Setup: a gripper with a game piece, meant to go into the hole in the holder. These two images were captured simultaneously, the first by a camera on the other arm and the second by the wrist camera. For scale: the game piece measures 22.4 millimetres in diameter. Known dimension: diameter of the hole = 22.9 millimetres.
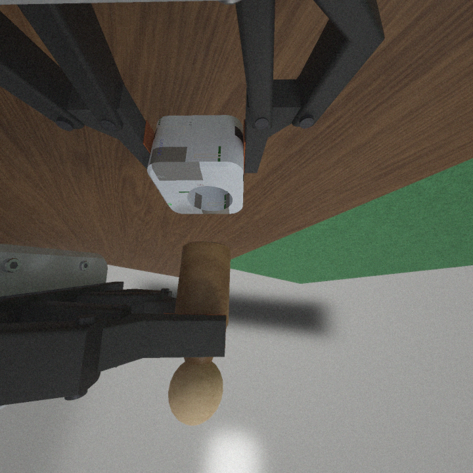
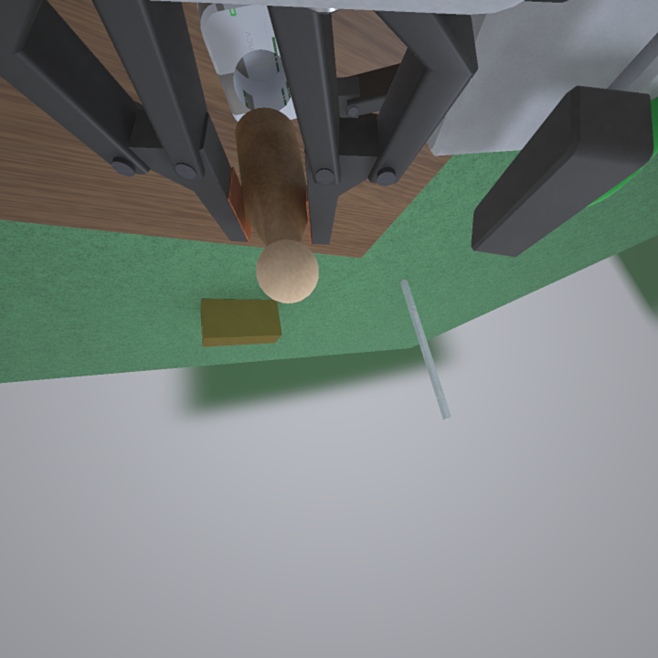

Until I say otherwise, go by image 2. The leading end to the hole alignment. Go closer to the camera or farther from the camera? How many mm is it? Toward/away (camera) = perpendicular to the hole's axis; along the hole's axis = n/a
Farther, 0.3 mm
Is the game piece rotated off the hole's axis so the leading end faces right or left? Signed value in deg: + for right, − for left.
2
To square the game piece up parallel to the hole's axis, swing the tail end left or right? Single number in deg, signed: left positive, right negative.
-2
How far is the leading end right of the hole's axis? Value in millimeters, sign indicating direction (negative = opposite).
-2.9
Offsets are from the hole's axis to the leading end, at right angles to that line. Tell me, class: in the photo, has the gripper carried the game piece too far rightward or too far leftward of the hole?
It has carried it too far leftward.
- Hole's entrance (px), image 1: (210, 199)
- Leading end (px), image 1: (207, 248)
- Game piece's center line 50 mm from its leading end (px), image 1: (197, 373)
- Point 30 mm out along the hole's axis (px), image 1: (206, 256)
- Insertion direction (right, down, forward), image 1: [0.00, -0.93, 0.38]
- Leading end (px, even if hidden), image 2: (266, 137)
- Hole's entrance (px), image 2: (264, 85)
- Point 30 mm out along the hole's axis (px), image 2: (276, 147)
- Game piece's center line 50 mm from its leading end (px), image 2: (285, 259)
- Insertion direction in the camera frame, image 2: [-0.20, -0.96, 0.21]
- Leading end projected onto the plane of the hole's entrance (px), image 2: (256, 85)
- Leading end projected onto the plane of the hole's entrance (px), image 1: (209, 202)
